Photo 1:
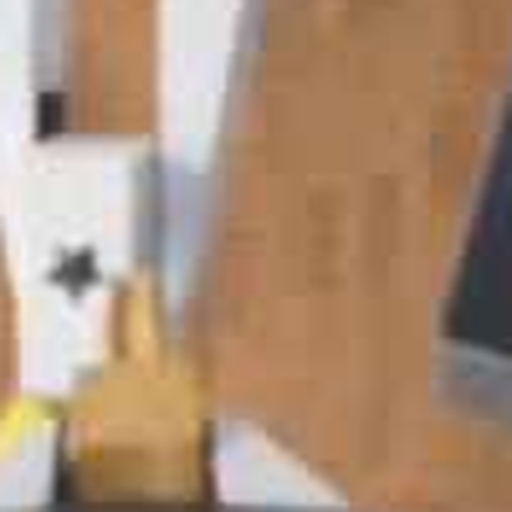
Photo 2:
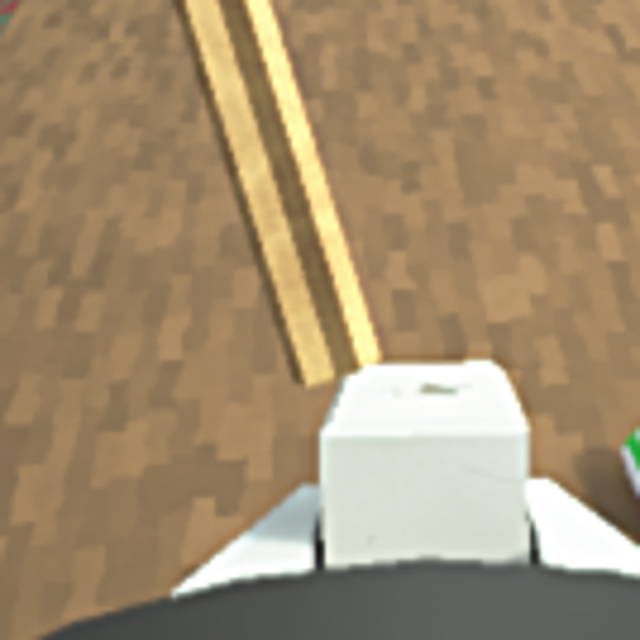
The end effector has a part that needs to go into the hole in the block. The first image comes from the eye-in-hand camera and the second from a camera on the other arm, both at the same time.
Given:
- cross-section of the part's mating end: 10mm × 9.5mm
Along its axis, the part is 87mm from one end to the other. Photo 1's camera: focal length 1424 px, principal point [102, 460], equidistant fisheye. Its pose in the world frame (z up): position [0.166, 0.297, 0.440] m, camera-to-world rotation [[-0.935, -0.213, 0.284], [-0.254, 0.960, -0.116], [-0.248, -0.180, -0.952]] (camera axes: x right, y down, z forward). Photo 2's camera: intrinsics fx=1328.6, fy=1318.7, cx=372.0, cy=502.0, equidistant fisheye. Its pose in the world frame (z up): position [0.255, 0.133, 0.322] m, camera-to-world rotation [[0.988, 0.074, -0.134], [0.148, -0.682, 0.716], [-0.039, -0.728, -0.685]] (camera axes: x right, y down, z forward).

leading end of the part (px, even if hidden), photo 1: [130, 296]
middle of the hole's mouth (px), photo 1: [75, 272]
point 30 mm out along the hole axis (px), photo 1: [12, 315]
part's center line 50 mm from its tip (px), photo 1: [133, 389]
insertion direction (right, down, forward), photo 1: [0.27, -0.33, 0.91]
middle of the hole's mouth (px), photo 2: [423, 389]
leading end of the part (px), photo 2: [337, 376]
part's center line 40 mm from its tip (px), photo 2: [228, 31]
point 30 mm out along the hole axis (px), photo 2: [415, 111]
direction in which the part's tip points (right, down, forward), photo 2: [0.29, 0.93, 0.22]
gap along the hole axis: 1.2 mm
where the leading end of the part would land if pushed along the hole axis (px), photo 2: [337, 387]
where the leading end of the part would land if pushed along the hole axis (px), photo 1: [132, 295]
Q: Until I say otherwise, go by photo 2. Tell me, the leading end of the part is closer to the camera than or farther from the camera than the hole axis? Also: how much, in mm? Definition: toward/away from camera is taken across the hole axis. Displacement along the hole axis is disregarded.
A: farther, 3.6 mm
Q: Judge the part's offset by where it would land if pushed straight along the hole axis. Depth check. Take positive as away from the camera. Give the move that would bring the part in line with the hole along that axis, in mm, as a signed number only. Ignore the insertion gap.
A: -3.6
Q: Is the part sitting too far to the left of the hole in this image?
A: Yes
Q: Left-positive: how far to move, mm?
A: -9.3 mm
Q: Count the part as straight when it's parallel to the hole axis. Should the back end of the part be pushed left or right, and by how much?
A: Right, 15.1°
